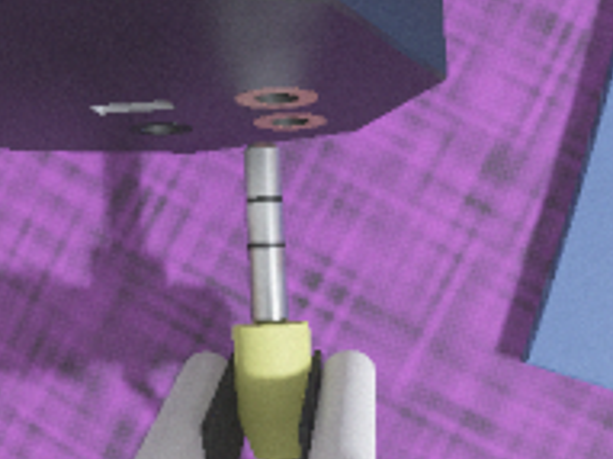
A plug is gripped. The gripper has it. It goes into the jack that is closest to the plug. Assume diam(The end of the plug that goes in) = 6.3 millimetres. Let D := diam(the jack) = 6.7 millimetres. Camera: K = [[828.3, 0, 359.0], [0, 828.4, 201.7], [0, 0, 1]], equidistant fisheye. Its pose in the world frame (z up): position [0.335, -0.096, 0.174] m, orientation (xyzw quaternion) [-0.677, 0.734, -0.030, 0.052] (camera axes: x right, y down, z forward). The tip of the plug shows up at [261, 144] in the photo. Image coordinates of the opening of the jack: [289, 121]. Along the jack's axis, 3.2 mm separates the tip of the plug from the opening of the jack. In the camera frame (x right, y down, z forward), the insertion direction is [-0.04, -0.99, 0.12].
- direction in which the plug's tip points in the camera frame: [-0.06, -0.99, 0.09]
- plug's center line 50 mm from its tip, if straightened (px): [271, 443]
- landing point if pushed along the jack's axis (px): [261, 126]
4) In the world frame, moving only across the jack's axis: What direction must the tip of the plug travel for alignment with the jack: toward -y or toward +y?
-y
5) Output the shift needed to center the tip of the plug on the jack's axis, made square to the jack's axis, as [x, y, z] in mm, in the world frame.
[-0.2, -5.1, 2.2]
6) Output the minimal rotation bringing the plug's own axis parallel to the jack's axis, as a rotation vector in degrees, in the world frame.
[0, 2, -1]
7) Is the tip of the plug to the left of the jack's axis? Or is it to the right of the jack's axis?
left
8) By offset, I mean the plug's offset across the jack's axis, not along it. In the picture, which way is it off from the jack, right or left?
left
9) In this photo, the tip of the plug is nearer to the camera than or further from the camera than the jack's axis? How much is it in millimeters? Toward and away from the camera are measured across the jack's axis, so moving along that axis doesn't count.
Can't tell exactly from this view: probably between 0 mm and 11 mm further. A closer look or another angle would help.
